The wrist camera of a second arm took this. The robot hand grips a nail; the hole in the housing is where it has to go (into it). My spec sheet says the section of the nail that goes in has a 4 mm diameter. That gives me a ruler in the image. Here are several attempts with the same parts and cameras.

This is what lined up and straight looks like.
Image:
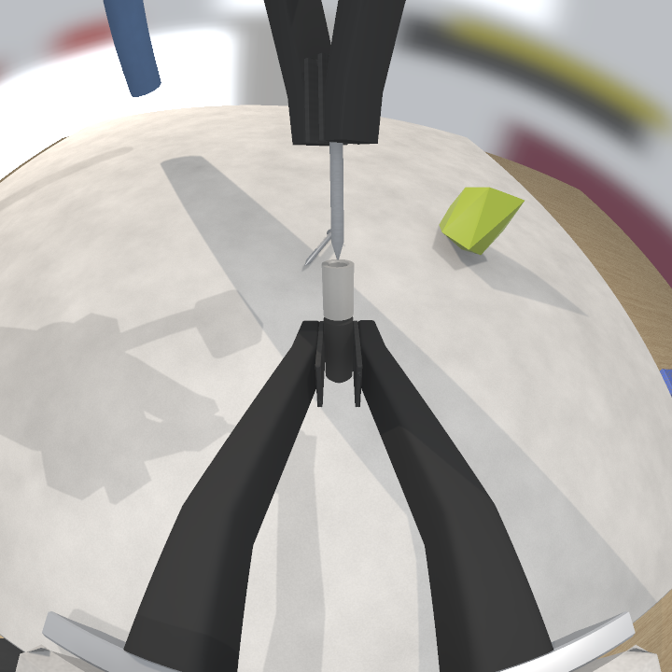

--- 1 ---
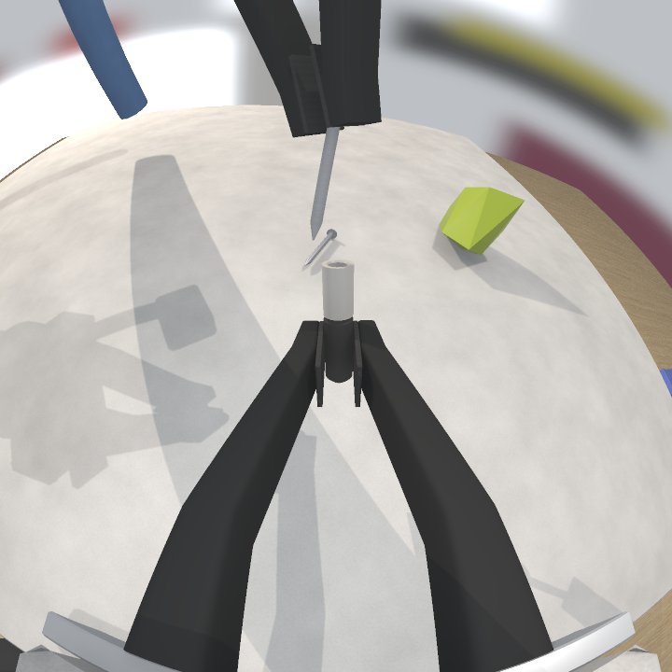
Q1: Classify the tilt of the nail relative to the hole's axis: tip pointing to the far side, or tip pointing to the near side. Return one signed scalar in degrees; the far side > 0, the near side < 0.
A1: -2.4

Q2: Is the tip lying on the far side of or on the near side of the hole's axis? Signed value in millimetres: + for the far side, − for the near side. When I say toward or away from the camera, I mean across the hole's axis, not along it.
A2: 5
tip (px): [313, 240]
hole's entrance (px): [337, 263]

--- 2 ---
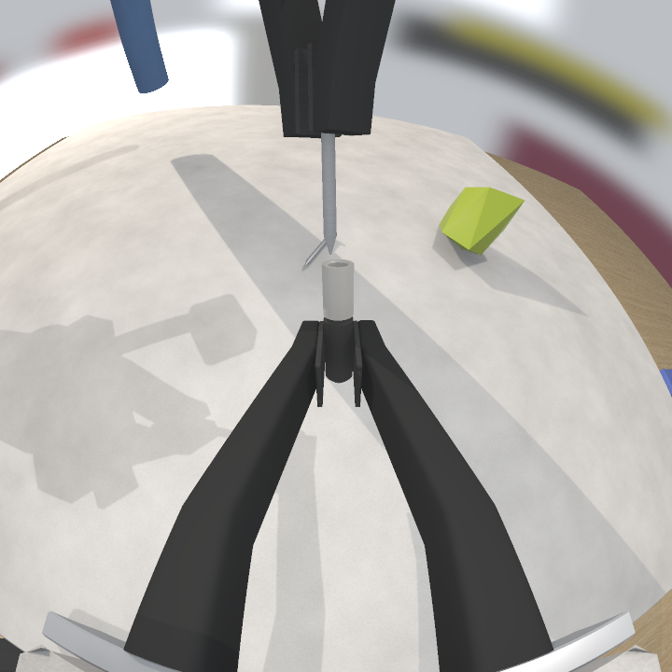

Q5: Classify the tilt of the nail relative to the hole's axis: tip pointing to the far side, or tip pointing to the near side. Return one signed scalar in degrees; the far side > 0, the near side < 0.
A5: -0.1

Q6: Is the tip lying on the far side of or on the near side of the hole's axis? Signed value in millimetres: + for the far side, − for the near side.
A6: -2
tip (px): [330, 254]
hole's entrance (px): [337, 263]

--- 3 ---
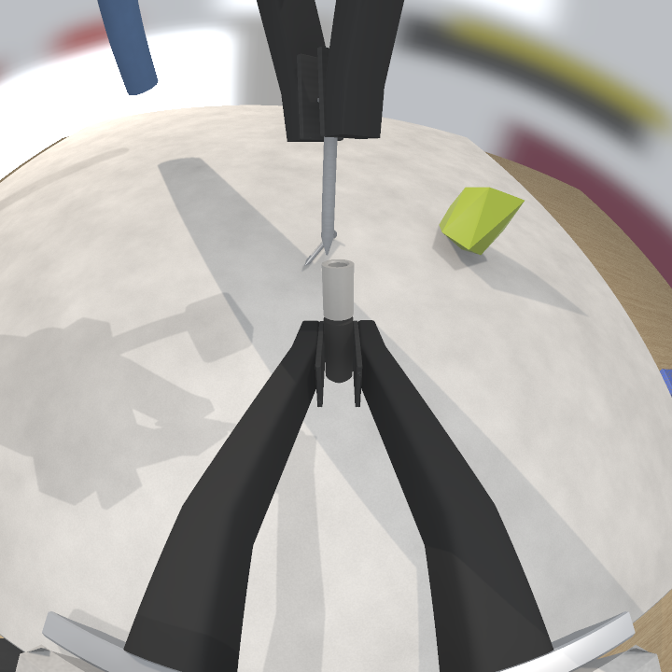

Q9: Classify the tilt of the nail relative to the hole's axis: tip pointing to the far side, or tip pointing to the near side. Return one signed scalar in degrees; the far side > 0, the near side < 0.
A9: 1.9

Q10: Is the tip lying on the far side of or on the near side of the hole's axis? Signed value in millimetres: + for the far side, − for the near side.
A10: 1
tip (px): [326, 255]
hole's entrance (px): [337, 263]

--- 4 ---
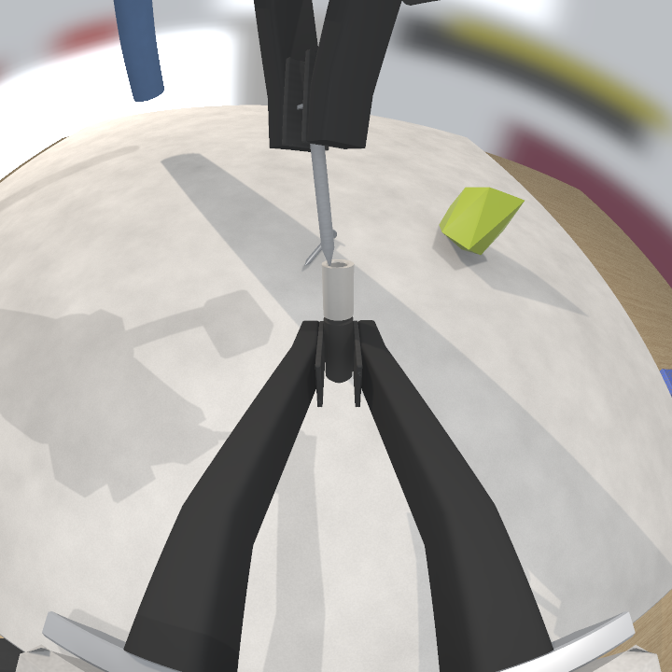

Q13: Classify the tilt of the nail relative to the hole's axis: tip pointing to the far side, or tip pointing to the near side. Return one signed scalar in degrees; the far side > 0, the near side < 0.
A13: 5.1

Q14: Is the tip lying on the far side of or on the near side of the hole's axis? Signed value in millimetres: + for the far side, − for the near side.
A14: -2
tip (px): [329, 265]
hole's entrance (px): [337, 263]

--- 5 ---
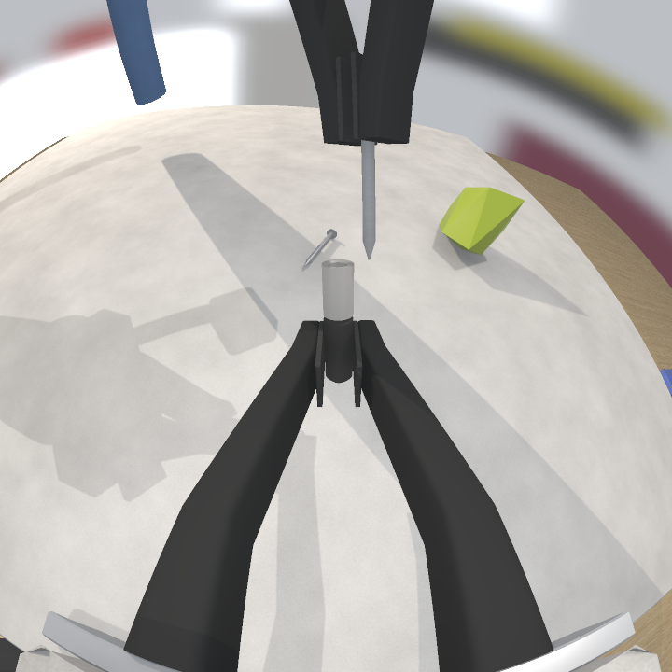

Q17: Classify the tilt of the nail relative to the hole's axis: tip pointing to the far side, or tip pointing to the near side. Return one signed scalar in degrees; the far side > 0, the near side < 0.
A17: -1.6

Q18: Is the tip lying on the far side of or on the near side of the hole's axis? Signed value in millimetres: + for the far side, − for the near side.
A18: -1
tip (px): [369, 259]
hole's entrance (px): [337, 263]

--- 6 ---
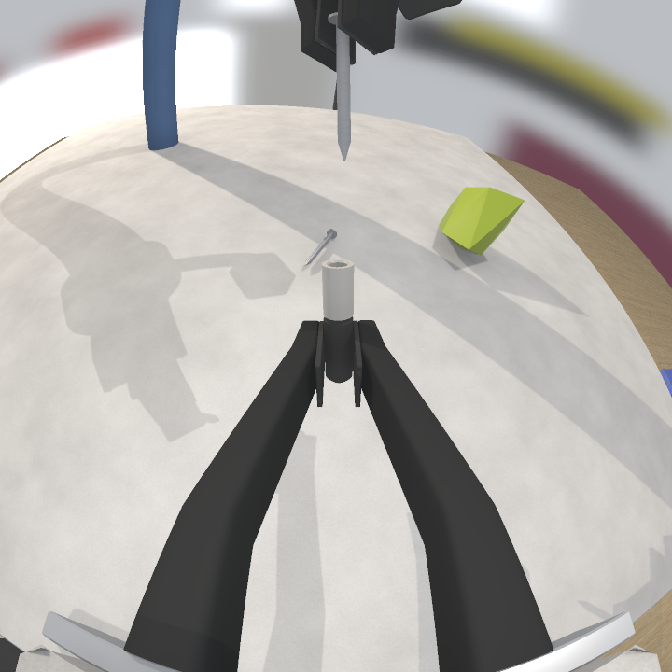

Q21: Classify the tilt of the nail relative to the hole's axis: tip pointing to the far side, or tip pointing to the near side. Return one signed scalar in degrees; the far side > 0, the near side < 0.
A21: 0.0

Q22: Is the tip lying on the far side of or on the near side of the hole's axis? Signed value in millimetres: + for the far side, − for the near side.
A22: 3
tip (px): [344, 160]
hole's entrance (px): [337, 263]

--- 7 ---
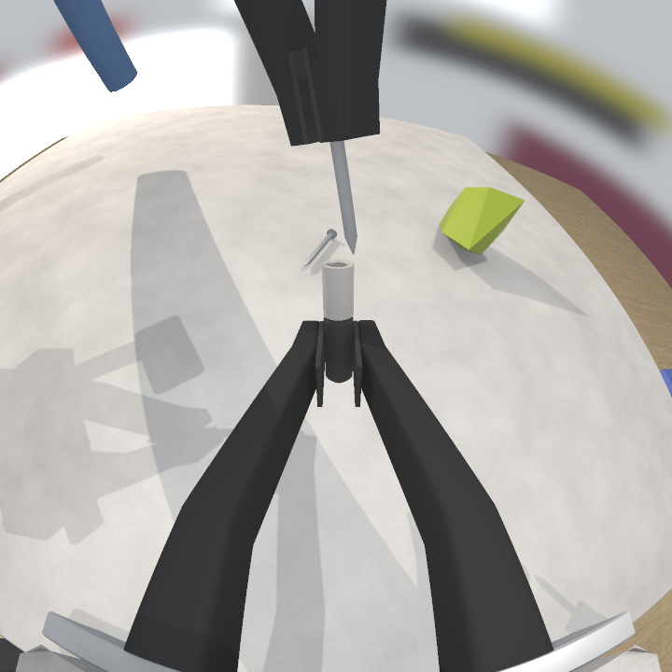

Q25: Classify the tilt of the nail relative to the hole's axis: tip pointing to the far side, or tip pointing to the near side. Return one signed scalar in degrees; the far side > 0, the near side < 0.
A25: 9.2

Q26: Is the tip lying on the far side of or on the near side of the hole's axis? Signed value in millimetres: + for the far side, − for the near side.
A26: 1
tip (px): [353, 253]
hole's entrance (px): [337, 263]
